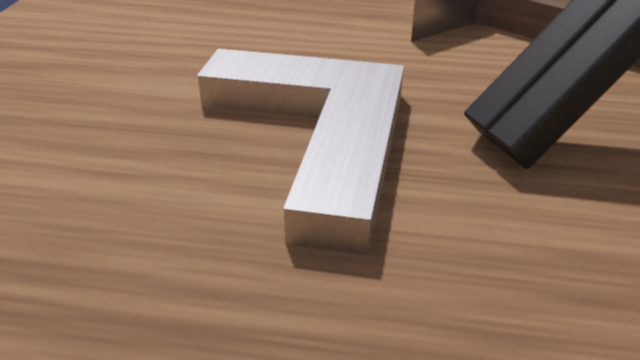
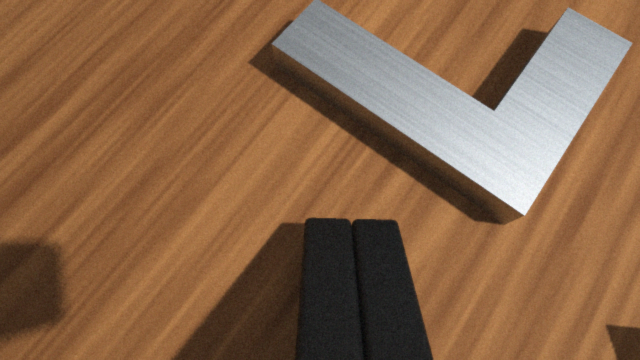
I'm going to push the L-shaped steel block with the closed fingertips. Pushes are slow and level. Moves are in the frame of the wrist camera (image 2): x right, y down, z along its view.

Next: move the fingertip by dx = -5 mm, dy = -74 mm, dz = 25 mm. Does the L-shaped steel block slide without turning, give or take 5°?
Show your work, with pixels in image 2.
The push goes from (350, 237) to (330, 24).
In image 2, it goes mostly up.
The center of mass is at (458, 99).
The push's line passes left of the center of mass.
Pushing up, left of the center of mass, turns it clockwise.
Answer: No.

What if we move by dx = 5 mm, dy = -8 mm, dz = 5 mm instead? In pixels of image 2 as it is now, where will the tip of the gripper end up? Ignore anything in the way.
(363, 209)
